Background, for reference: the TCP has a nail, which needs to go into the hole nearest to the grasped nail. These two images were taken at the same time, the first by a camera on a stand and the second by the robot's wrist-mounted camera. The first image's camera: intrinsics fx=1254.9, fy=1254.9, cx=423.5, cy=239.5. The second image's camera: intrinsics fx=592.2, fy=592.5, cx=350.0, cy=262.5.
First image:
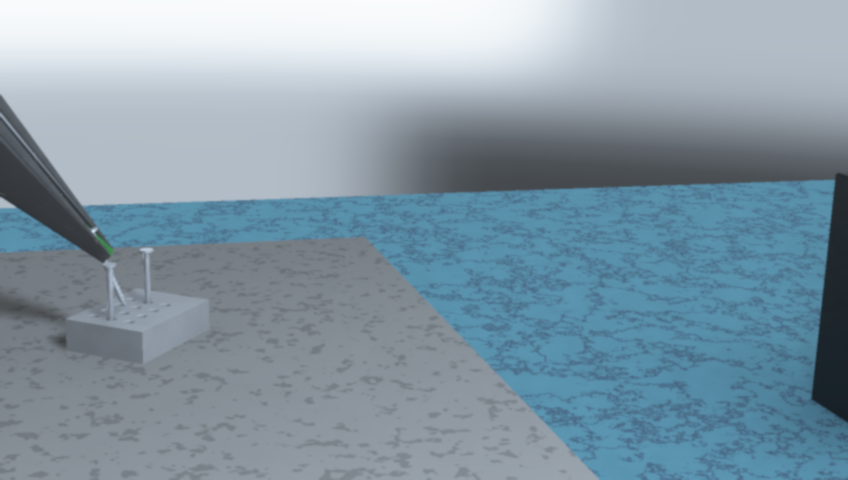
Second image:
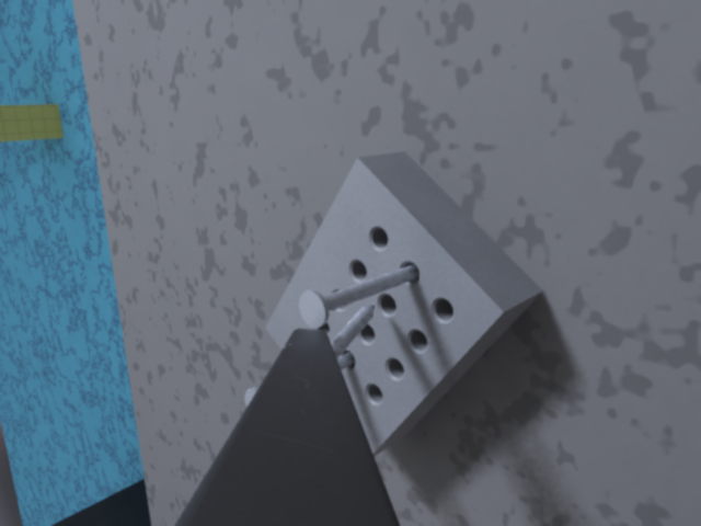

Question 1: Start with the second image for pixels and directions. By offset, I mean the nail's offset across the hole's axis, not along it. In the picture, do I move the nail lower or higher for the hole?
Move it lower in the picture.

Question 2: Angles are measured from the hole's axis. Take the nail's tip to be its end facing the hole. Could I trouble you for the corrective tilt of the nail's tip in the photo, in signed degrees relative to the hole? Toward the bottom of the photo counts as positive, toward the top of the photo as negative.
+13°

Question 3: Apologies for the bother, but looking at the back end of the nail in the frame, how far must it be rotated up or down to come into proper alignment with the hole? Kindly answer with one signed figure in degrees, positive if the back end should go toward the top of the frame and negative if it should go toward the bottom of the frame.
+13°

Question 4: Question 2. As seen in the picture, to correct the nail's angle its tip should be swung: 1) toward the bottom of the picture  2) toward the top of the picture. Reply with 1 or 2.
1

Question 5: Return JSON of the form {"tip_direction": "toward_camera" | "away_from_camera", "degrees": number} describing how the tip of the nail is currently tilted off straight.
{"tip_direction": "away_from_camera", "degrees": 18}

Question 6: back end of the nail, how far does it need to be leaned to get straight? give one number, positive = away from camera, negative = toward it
+18°
